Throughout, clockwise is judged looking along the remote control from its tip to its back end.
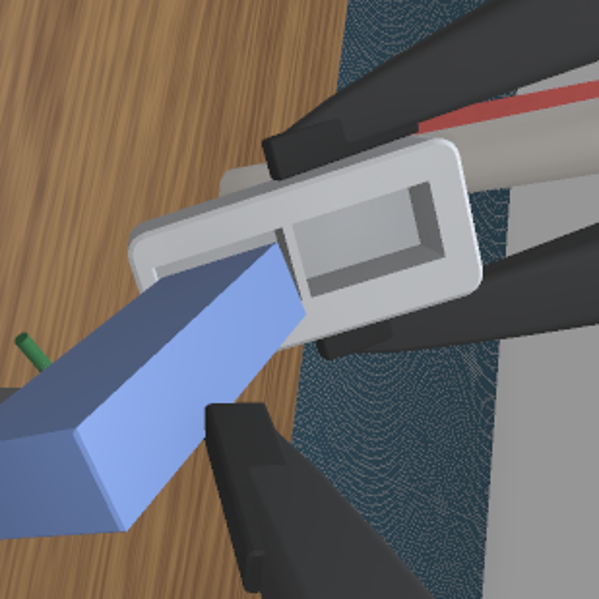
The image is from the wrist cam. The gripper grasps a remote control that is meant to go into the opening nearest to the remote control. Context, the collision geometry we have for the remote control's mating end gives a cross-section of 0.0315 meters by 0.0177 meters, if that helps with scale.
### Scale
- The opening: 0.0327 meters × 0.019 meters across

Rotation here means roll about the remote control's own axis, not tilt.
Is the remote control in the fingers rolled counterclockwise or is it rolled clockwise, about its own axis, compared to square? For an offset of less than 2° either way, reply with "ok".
clockwise
